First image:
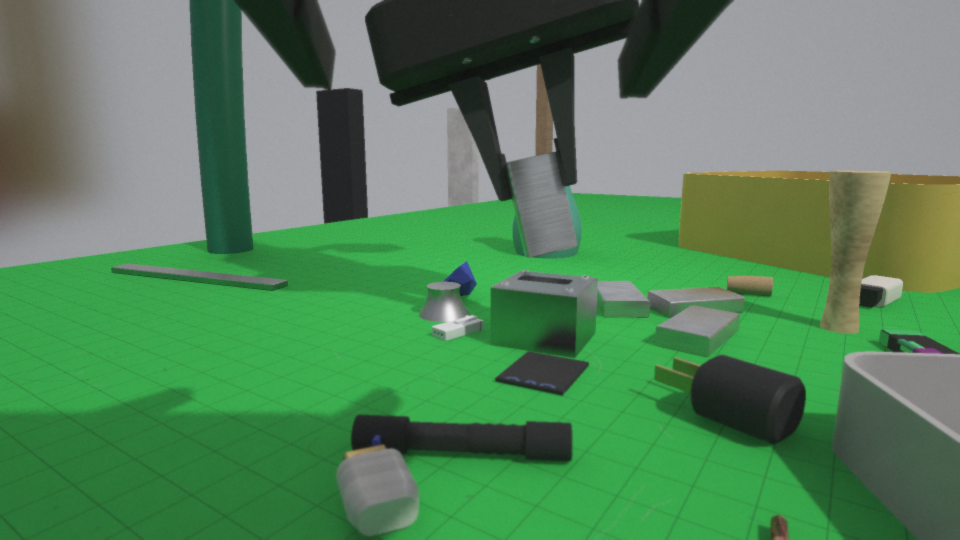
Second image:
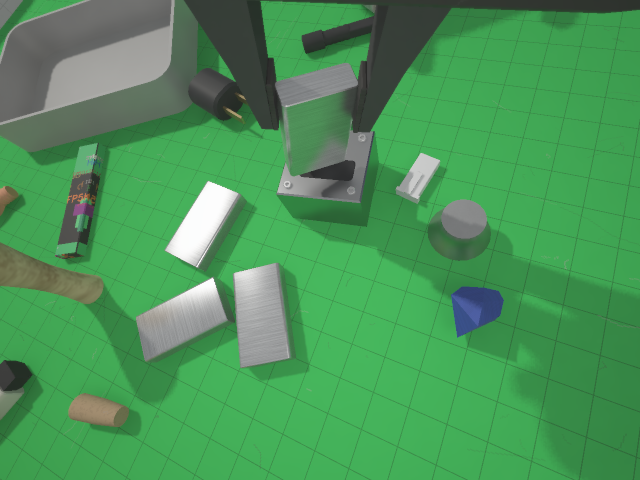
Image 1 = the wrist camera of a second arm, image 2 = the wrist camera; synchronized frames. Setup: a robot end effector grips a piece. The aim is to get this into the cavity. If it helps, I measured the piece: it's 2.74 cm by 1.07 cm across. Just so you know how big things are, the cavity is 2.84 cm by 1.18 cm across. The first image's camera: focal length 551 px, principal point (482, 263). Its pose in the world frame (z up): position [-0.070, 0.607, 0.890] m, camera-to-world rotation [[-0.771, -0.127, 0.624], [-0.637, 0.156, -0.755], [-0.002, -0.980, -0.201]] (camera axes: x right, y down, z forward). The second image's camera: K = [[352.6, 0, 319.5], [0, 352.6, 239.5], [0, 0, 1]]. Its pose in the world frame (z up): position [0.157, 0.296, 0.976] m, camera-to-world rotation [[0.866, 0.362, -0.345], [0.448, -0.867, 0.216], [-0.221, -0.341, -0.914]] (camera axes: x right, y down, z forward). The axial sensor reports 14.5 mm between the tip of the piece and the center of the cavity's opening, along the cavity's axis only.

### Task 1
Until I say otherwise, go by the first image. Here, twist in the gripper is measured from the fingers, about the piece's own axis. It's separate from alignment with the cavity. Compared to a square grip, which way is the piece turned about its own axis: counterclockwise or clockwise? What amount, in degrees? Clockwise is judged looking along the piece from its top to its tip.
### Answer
counterclockwise, 21°
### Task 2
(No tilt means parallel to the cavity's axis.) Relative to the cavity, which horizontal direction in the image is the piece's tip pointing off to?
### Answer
Right
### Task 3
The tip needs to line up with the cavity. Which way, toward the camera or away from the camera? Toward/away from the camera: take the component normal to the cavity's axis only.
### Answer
toward
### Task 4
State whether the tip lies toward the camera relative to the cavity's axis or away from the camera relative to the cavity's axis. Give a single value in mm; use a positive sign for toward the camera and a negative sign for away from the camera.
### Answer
-3
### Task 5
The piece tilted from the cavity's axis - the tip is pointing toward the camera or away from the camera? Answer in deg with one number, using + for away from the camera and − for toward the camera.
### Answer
-5
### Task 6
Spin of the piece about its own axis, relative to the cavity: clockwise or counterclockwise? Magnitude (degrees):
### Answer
counterclockwise, 32°
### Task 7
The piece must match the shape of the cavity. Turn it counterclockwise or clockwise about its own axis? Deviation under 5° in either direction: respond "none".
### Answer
clockwise
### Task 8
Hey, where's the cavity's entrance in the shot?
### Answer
(544, 279)
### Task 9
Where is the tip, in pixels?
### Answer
(551, 251)
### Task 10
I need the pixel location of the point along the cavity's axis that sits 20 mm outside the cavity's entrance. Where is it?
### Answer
(545, 242)
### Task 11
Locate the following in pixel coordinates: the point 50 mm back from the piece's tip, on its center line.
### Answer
(530, 158)
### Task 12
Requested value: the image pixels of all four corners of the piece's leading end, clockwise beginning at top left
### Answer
(524, 257), (573, 245), (578, 246), (528, 258)
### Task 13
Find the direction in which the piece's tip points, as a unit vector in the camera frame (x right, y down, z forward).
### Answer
[0.22, 0.97, 0.08]
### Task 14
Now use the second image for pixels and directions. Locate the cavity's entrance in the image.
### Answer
(327, 168)
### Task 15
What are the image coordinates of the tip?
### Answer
(315, 159)
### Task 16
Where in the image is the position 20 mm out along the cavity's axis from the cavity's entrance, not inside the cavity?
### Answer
(318, 145)
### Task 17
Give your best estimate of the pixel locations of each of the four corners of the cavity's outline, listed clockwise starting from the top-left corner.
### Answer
(303, 157), (356, 160), (352, 181), (298, 176)
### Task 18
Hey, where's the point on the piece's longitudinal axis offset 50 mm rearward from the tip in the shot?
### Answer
(316, 84)
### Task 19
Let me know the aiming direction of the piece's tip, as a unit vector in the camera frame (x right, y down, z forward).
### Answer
[-0.02, 0.28, 0.96]
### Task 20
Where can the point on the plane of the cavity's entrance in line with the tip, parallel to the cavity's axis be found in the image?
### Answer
(321, 175)
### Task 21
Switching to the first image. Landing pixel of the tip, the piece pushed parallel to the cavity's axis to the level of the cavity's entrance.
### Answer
(550, 278)
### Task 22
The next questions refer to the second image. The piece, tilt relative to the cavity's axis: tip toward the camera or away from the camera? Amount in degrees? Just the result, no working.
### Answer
away, 8°
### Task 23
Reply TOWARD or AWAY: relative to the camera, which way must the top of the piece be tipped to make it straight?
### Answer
AWAY
